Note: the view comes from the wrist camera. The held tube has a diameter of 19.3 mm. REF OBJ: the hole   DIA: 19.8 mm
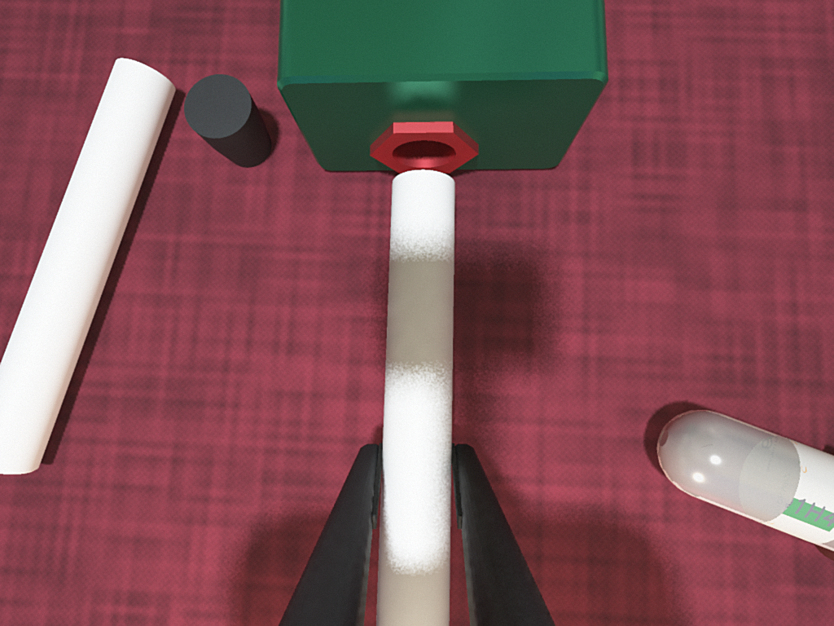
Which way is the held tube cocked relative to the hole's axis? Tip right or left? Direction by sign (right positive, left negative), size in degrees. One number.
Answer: 1
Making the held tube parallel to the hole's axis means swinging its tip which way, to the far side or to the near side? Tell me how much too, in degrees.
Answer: 3 degrees to the near side
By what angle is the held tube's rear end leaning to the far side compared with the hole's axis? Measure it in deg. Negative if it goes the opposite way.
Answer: -3
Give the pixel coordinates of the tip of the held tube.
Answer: [423, 184]
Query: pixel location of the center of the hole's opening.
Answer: [424, 154]
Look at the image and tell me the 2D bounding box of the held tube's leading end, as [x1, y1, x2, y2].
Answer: [392, 170, 454, 196]
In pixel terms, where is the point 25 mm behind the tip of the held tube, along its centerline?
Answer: [421, 262]
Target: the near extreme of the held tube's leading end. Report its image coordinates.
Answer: [423, 170]
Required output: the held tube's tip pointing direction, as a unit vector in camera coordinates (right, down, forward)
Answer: [0.03, -0.98, 0.19]
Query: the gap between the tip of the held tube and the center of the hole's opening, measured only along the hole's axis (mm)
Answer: 9
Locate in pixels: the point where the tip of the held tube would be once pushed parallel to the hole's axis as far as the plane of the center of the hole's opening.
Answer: [423, 154]
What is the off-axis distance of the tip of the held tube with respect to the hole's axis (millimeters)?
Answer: 0
